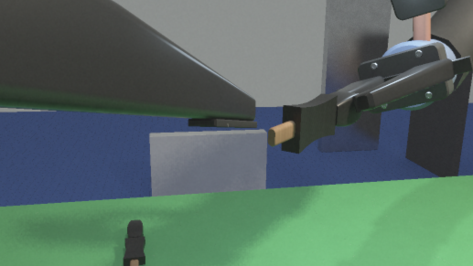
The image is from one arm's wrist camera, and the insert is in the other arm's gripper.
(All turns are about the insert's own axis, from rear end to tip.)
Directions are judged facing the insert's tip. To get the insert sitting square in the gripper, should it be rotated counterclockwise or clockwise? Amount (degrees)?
counterclockwise, 19.4°
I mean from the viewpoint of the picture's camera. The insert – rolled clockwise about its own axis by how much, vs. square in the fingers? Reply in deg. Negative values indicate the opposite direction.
19.4
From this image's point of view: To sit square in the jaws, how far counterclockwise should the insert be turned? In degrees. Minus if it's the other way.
19.4
